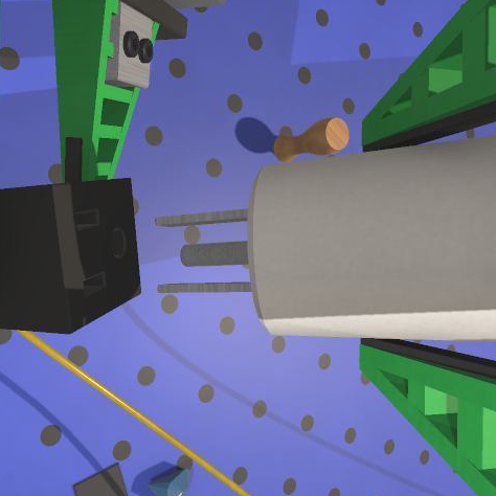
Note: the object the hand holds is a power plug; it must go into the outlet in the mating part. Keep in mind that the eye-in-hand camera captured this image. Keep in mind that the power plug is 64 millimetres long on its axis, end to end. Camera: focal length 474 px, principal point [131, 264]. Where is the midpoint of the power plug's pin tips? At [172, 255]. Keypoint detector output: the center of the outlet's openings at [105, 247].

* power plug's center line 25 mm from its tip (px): [302, 249]
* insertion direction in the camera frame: [-0.89, 0.00, 0.46]
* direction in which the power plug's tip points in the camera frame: [-0.88, 0.04, 0.47]
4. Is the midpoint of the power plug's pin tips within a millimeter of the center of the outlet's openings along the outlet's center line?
no
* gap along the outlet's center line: 1.2 cm
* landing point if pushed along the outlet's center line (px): [120, 256]
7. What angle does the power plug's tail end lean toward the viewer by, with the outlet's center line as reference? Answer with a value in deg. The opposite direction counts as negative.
0.3
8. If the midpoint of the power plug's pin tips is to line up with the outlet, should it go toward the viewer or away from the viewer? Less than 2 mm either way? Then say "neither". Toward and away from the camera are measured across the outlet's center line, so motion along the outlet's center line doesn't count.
toward
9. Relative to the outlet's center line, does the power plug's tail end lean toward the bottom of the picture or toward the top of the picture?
up
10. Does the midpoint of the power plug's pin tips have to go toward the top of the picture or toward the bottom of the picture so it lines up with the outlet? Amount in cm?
0.2 cm up
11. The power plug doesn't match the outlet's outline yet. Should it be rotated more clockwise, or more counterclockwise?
It should be rotated more counterclockwise.
